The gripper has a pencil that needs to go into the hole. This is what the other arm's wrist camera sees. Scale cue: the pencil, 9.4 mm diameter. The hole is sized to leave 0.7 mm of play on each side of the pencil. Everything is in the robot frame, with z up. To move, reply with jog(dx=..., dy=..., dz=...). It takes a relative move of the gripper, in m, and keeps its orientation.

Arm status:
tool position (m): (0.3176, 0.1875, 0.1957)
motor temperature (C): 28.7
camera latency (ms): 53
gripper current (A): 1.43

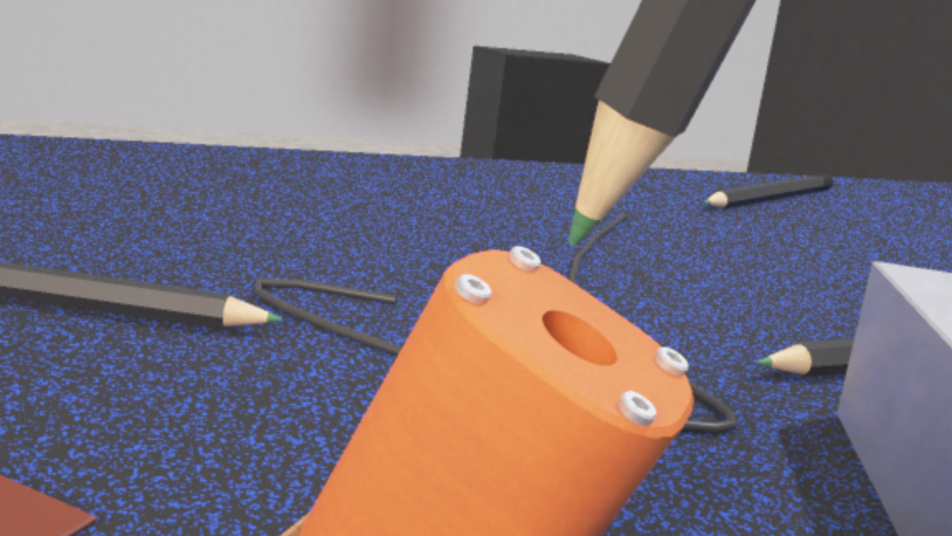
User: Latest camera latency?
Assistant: 53 ms
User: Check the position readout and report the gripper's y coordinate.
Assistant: 0.1875
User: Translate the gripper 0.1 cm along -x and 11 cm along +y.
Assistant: jog(dx=-0.0010, dy=0.1100, dz=0.0000)
